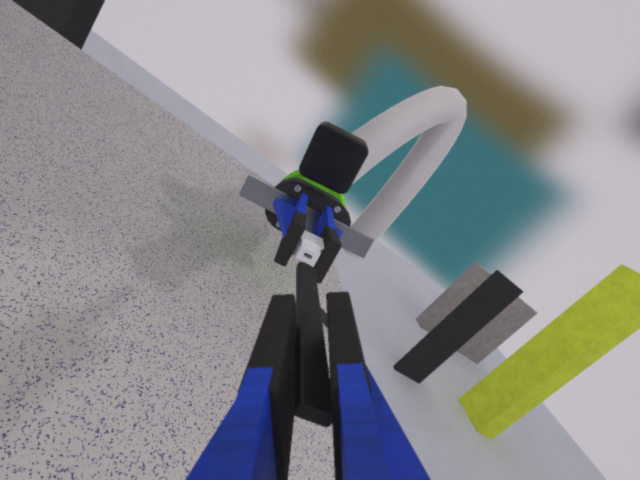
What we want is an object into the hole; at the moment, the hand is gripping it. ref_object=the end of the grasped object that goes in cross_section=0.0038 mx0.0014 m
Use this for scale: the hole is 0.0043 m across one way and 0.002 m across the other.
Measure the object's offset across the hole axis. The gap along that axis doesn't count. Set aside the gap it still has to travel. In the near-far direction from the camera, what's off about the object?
It's too far from the camera.
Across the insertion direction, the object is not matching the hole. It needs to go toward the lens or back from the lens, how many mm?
Toward the lens, 1 mm.
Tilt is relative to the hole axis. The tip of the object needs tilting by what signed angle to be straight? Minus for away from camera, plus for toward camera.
-4°
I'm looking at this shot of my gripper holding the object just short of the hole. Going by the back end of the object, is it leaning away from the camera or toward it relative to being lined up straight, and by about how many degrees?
Away from the camera, 4°
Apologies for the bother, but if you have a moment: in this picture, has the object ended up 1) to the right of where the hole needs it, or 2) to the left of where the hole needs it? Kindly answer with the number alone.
2
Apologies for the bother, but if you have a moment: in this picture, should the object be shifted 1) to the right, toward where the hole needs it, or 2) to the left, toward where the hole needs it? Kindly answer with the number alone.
1
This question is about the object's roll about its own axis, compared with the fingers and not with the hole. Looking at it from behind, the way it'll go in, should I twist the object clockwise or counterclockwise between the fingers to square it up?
counterclockwise
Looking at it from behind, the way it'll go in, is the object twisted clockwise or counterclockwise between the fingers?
clockwise
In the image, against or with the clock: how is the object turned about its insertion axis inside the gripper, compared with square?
with the clock
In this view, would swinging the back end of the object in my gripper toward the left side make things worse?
No
